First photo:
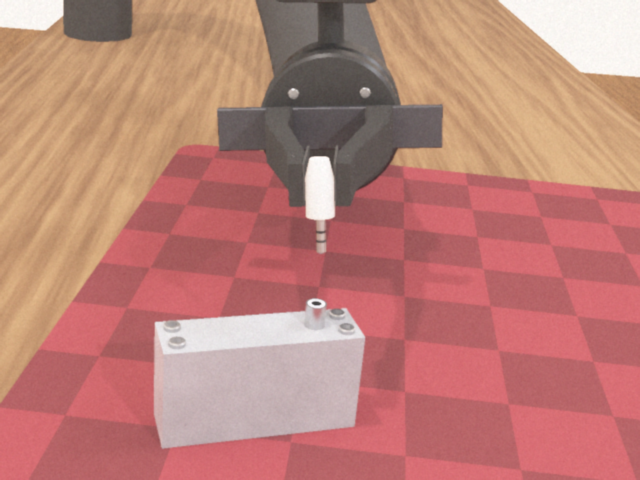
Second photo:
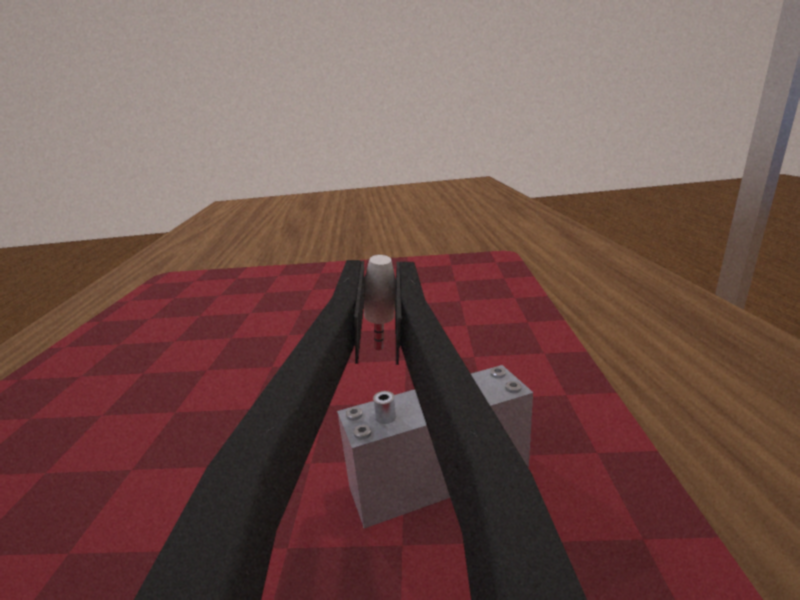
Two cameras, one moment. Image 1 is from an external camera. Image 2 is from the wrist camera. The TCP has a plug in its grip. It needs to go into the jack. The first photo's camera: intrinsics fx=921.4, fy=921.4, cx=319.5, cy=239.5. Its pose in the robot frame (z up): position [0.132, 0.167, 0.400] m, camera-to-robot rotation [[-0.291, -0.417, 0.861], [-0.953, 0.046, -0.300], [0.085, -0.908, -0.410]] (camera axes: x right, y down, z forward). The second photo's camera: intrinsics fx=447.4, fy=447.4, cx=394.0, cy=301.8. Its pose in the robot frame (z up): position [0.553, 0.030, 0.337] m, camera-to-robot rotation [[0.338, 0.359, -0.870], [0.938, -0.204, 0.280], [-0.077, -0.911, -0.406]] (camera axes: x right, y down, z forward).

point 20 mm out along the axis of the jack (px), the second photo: (378, 351)

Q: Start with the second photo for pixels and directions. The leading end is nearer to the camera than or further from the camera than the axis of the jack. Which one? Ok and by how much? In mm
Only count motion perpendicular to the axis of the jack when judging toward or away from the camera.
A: 0.0 mm
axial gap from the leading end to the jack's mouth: 21.1 mm
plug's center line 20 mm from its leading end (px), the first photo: (320, 199)

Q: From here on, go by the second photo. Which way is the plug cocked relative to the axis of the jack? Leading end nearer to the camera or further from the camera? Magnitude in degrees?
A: 8° further
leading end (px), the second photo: (378, 348)
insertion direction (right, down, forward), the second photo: [0.08, 0.91, 0.41]
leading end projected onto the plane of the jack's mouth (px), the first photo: (316, 303)
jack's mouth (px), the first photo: (316, 303)
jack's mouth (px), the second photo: (383, 397)
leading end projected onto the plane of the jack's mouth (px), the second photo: (383, 397)
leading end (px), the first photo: (321, 252)
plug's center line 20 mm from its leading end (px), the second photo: (379, 300)
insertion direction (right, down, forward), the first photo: [-0.08, 0.91, 0.41]
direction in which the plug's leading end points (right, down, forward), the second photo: [-0.04, 0.85, 0.52]

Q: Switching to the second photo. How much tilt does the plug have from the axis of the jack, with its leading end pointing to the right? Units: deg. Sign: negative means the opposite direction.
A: -6

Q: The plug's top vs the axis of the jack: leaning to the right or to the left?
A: right
